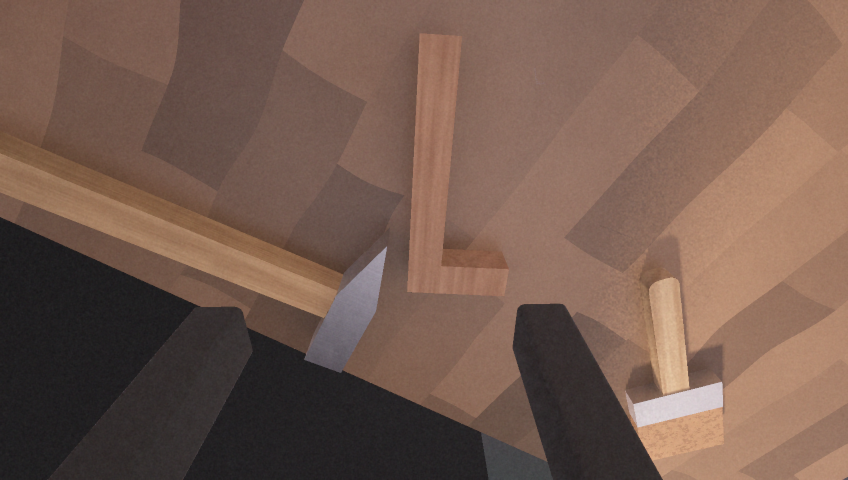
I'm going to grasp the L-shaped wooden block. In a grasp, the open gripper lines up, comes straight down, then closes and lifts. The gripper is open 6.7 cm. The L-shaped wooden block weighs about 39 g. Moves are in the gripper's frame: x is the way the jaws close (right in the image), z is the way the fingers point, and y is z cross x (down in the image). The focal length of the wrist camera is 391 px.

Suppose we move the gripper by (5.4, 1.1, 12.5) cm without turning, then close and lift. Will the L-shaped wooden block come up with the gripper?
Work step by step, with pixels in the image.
Open fingertips: (439, 197) and (560, 196)
Their height above the table: 0.5 cm
Way in: a finger hits the L-shaped wooden block at (437, 195).
Answer: No
